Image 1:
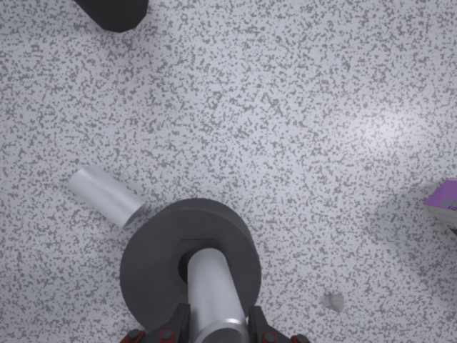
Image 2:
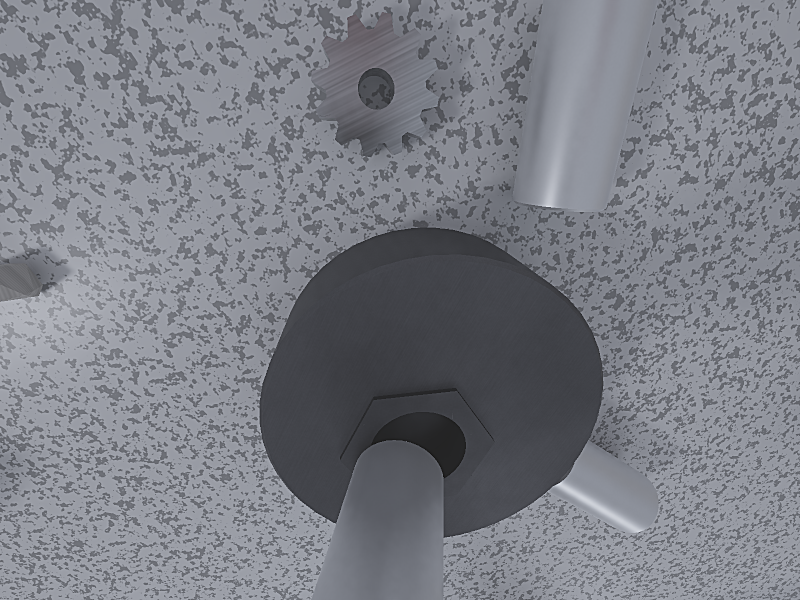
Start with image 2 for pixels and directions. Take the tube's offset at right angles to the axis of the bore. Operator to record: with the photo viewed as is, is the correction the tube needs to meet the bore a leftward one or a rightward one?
Rightward
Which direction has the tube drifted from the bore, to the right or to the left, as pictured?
It has drifted to the left.
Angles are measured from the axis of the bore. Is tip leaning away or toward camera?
away
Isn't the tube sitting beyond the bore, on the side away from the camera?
Yes
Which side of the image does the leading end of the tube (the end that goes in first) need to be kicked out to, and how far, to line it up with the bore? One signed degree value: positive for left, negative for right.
11°
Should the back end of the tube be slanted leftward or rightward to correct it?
It should be slanted rightward.
